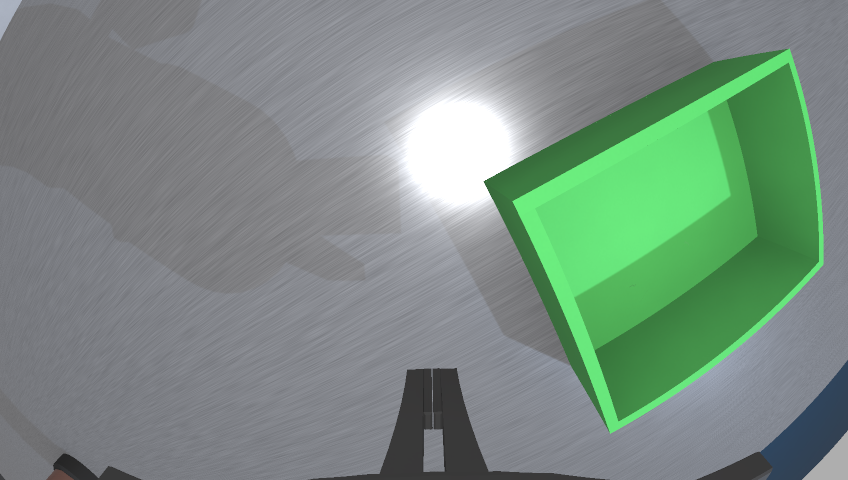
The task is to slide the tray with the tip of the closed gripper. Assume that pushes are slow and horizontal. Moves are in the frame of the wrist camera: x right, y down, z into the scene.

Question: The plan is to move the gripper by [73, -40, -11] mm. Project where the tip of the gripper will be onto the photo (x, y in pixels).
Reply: [685, 232]

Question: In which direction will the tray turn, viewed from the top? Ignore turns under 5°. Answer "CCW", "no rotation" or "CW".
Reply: CW
